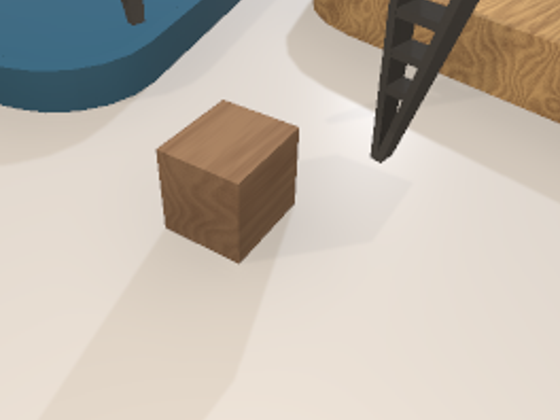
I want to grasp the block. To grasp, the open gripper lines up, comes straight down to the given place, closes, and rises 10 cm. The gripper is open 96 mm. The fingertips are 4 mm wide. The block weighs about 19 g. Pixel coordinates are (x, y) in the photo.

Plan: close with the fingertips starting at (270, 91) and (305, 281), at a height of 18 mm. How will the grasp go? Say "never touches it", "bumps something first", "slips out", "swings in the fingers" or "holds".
slips out
